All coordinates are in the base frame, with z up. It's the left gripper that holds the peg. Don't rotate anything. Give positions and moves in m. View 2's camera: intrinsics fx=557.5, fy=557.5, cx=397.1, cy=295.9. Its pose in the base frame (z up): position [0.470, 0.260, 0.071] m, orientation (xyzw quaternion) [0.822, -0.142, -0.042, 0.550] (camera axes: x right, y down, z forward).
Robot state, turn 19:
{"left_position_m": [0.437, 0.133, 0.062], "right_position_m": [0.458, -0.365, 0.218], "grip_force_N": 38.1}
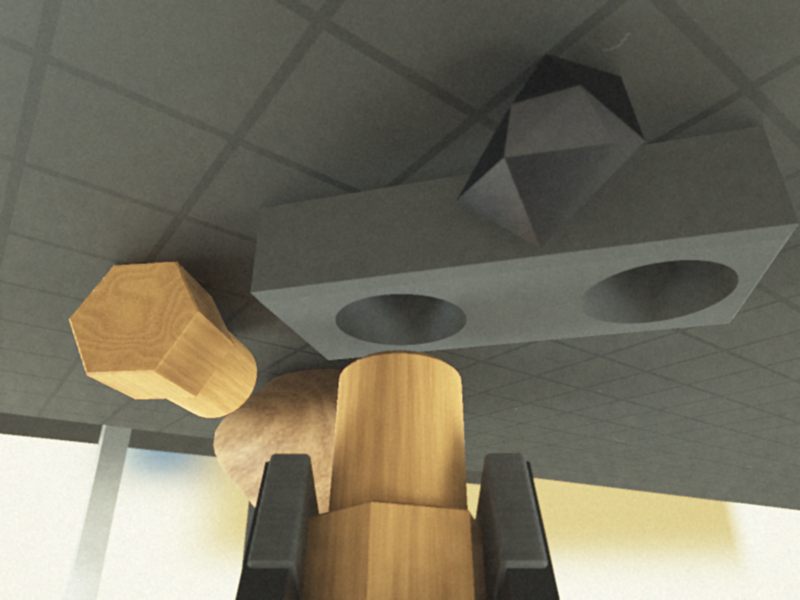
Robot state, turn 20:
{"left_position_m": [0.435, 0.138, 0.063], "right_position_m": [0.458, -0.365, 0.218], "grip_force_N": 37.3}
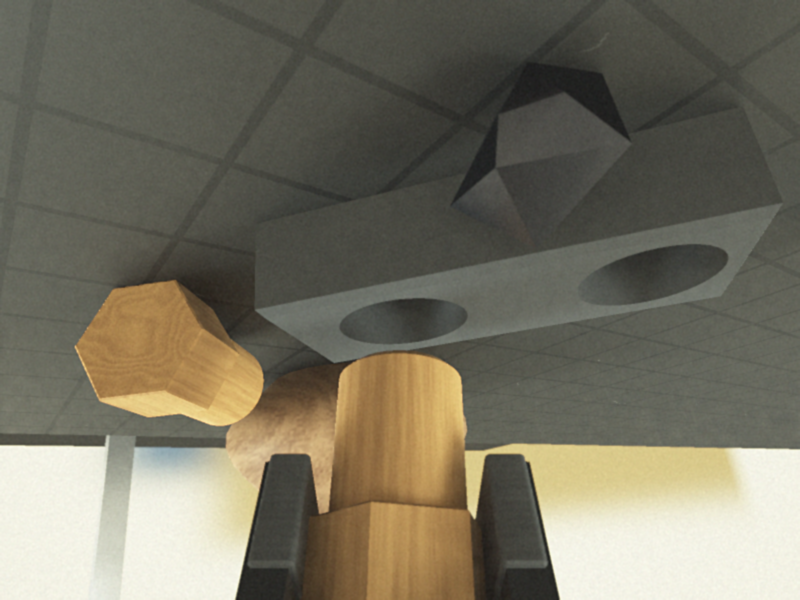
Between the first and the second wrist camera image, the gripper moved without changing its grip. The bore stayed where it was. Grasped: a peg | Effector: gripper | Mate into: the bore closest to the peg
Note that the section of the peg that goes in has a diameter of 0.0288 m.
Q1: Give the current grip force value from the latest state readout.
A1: 37.3 N
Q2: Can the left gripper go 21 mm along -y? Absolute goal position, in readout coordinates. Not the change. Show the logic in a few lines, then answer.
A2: Now at [0.435, 0.138, 0.063]
Move by [0.000, -0.021, 0.000]
x: 0.435 + 0.000 = 0.435
y: 0.138 - 0.021 = 0.117
z: 0.063 + 0.000 = 0.063
Final answer: [0.435, 0.117, 0.063]
